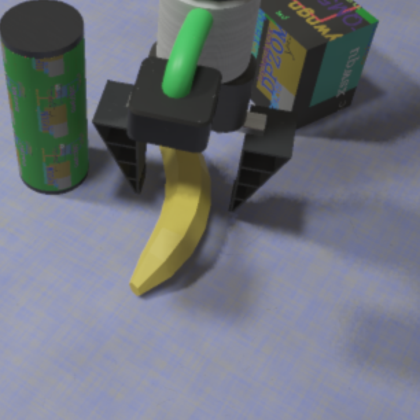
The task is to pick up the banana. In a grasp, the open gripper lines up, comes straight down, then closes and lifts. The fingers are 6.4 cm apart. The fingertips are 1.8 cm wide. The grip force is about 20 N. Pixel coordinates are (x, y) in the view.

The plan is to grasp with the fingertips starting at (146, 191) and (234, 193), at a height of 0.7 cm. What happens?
It's held firmly, and lifts cleanly.
